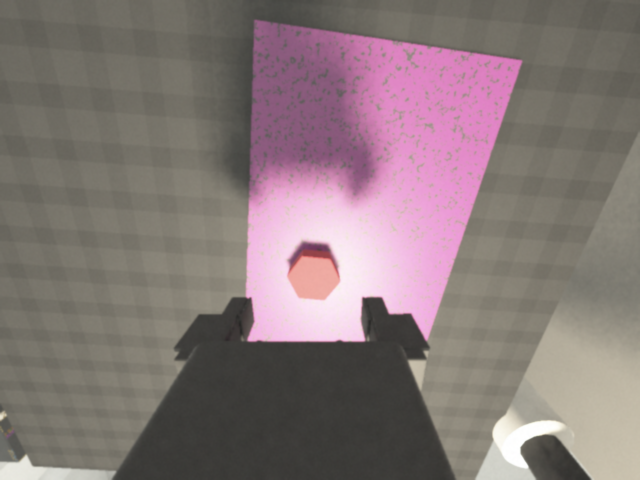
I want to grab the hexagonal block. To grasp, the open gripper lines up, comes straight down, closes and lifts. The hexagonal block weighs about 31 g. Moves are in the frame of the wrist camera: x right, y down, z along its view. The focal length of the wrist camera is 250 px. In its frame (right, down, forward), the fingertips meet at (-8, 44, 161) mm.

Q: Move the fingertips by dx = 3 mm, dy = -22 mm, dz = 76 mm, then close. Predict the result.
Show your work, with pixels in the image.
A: Open fingertips: (277, 263) and (350, 263)
Their height above the table: 21 mm
Way in: clear.
Between the pads: nothing. They close 3 mm short of it.
Answer: The fingers miss it, and close on air.

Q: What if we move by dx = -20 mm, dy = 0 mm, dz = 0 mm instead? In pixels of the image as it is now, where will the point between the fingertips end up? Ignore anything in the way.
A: (275, 309)

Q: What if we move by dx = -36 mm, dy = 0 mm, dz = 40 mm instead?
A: (264, 295)

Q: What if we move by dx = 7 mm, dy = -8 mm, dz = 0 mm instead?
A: (317, 296)

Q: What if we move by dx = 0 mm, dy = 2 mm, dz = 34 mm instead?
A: (309, 300)
